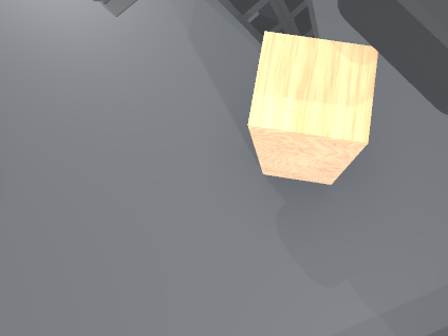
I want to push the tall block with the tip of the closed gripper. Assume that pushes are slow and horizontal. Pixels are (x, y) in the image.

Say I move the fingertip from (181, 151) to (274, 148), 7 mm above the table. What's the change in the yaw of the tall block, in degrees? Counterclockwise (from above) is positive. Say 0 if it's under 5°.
0
